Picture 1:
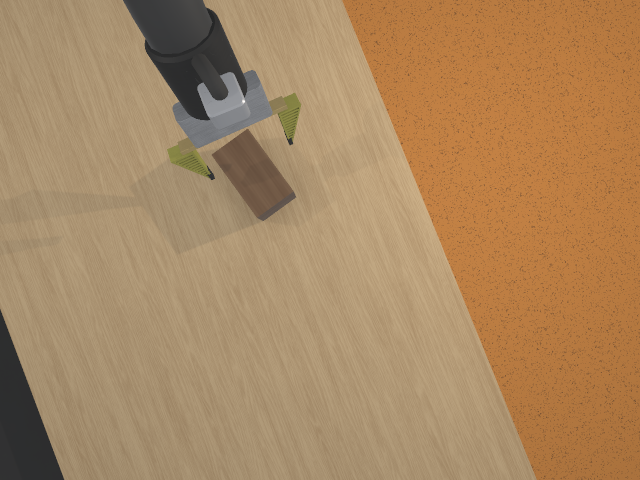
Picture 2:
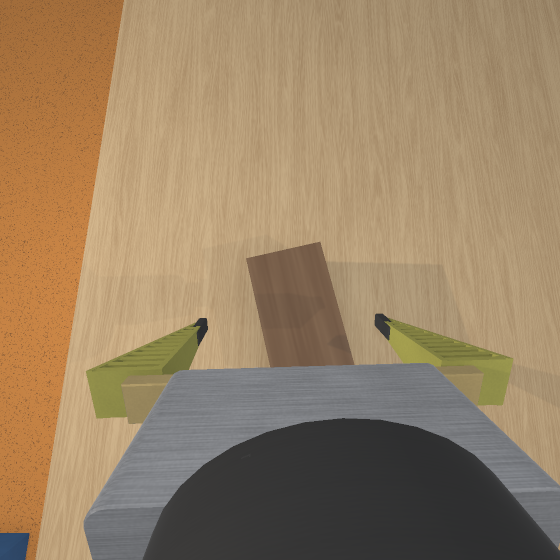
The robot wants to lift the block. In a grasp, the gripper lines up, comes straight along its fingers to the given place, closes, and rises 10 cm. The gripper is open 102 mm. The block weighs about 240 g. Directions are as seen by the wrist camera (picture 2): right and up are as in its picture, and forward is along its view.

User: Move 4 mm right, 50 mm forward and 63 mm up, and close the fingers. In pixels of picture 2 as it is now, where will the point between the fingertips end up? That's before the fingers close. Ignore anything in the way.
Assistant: (294, 233)

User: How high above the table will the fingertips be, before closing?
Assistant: 63 mm

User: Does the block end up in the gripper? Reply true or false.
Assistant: false
